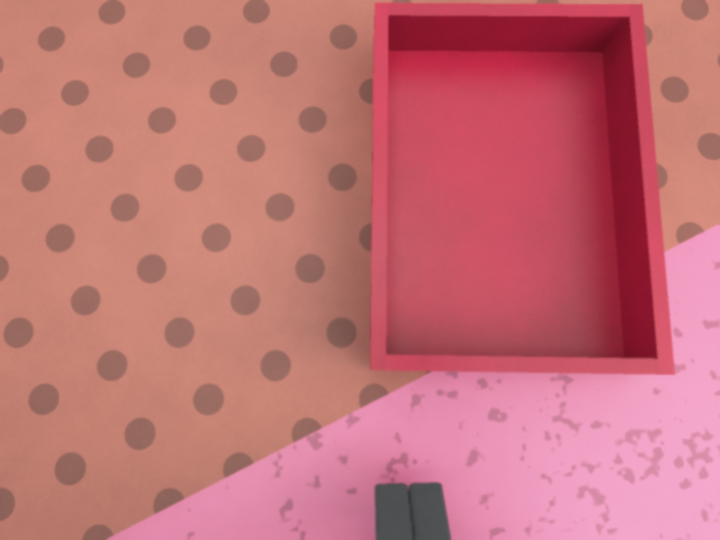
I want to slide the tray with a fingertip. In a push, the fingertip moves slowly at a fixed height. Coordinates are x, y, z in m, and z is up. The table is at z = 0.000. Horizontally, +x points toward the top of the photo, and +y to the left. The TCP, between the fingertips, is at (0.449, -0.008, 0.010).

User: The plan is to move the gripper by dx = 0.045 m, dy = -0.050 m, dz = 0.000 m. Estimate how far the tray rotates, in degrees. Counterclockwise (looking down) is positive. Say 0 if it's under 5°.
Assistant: 16
